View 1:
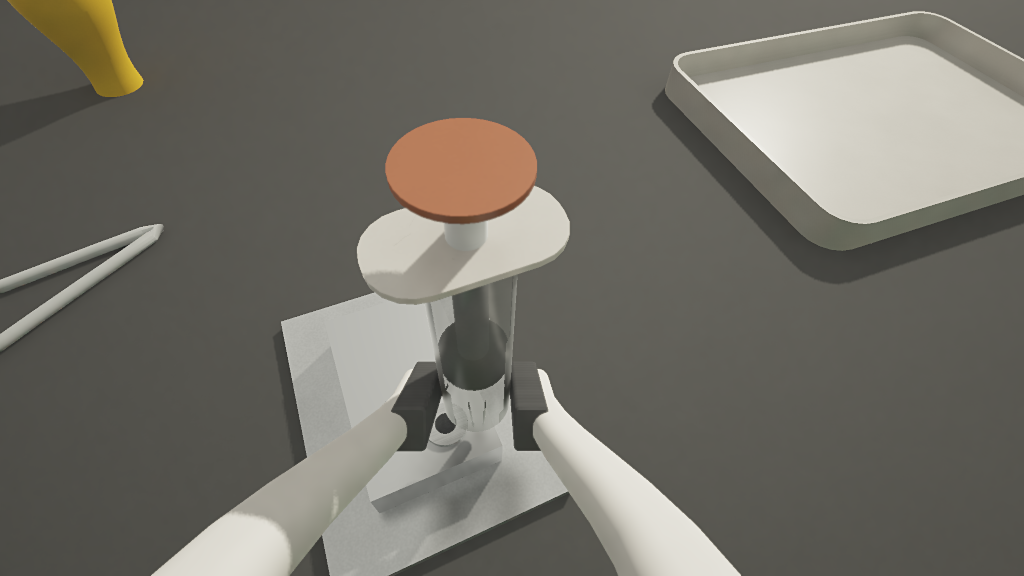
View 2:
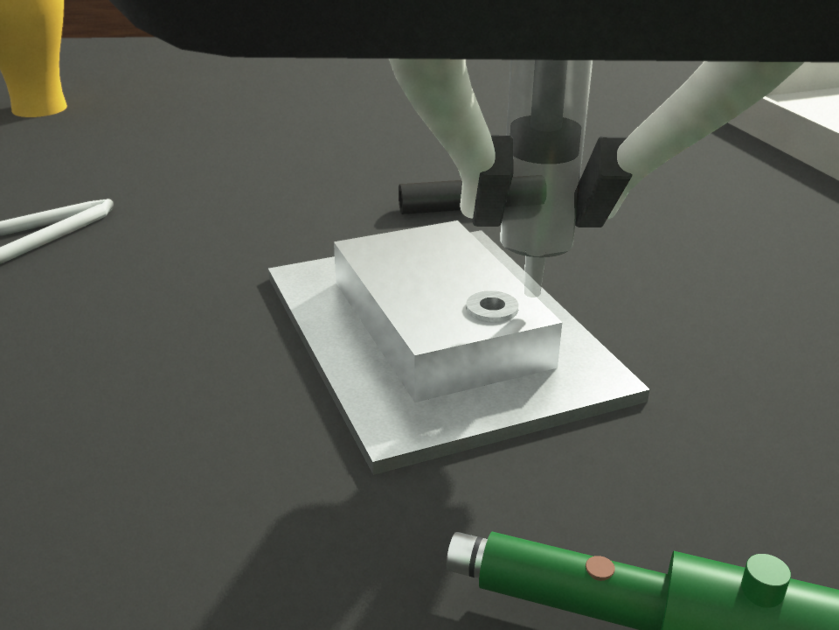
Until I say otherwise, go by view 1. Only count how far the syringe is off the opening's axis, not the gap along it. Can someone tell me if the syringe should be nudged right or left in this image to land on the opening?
It should be nudged left.
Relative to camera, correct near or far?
Far
